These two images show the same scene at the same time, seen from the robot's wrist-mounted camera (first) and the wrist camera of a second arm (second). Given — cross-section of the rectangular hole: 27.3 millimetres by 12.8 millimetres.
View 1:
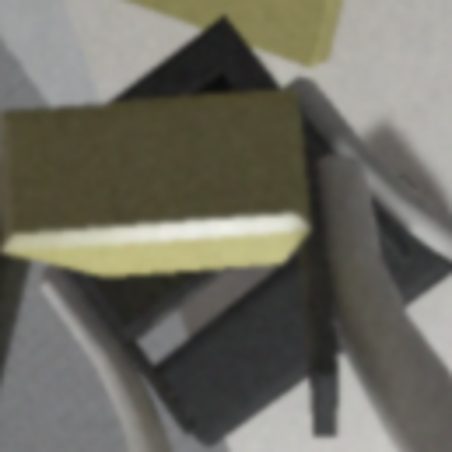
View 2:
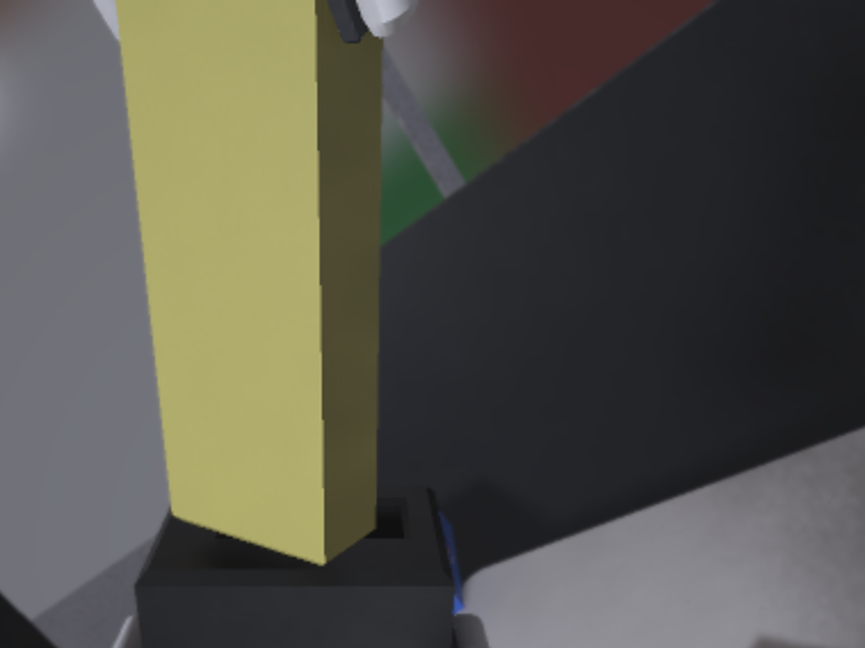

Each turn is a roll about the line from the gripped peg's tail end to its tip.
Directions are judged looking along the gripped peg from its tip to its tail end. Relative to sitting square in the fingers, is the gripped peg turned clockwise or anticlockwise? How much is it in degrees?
4 degrees clockwise
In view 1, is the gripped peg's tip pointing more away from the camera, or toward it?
away
